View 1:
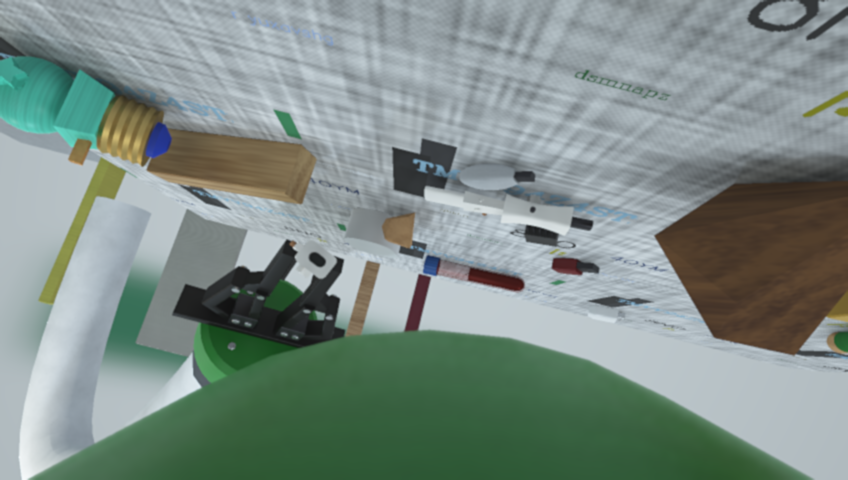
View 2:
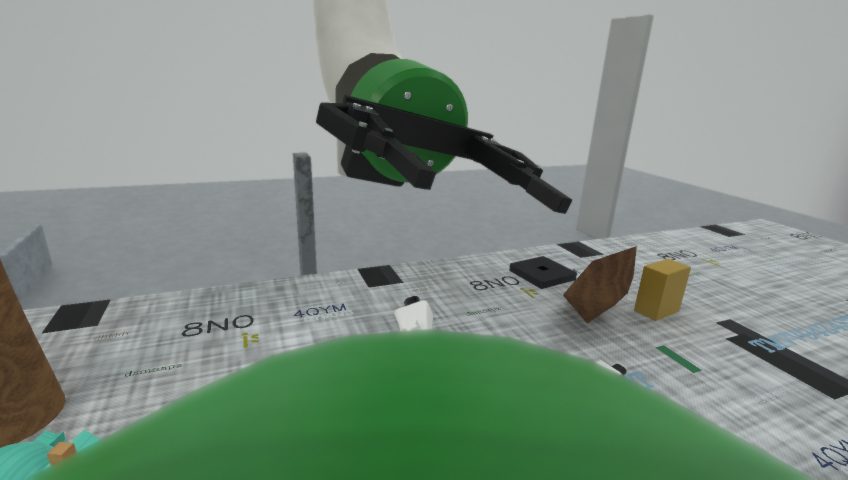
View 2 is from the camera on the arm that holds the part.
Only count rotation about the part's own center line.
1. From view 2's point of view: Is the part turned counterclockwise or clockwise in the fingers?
counterclockwise

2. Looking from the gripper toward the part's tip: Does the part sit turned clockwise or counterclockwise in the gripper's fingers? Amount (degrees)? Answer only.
counterclockwise, 19°

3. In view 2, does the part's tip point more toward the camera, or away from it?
away

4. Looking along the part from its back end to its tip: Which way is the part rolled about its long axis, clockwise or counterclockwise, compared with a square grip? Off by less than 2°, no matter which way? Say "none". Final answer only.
counterclockwise

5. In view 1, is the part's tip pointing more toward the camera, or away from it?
toward

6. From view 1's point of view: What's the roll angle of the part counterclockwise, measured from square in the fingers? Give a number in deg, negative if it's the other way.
-19
